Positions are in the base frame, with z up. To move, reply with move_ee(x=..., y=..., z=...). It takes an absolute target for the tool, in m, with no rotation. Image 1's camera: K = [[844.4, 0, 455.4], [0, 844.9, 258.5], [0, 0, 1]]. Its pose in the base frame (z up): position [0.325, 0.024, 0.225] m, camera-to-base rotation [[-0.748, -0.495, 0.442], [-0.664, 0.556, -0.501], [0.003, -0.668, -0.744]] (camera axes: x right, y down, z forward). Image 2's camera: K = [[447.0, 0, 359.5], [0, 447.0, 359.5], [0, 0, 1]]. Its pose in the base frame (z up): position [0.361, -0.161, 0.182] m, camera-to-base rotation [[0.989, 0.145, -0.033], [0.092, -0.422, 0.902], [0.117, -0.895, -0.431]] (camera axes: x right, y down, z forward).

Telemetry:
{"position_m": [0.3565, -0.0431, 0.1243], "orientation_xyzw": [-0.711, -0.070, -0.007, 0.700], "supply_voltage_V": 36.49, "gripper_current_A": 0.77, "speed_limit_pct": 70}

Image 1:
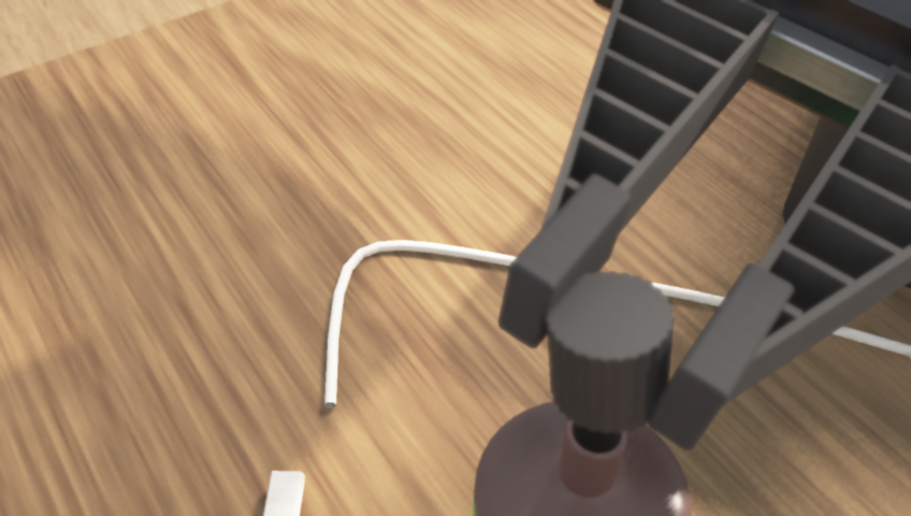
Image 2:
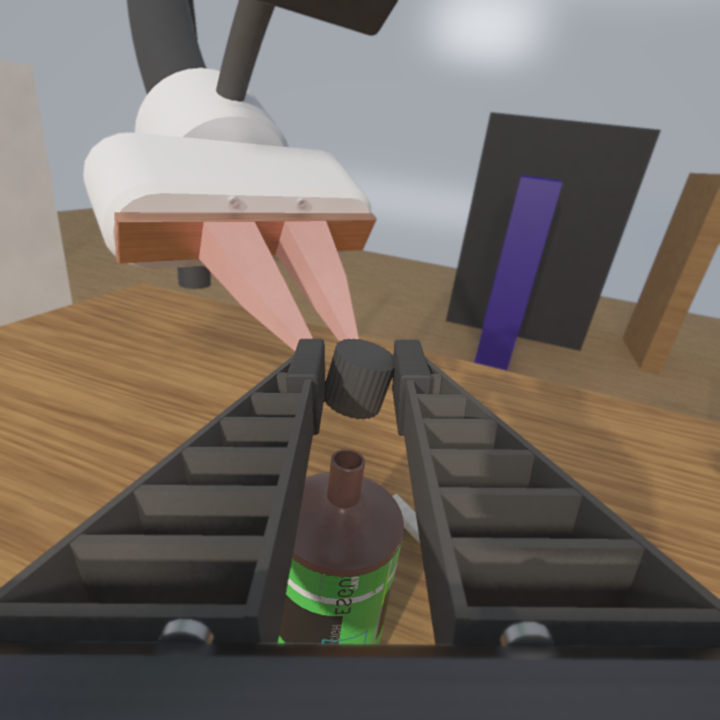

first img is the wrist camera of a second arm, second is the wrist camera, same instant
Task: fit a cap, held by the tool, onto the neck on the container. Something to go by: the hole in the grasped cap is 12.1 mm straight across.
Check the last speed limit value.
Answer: 70%
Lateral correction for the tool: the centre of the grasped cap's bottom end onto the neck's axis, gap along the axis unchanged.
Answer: move_ee(x=0.3580, y=-0.0463, z=0.1243)
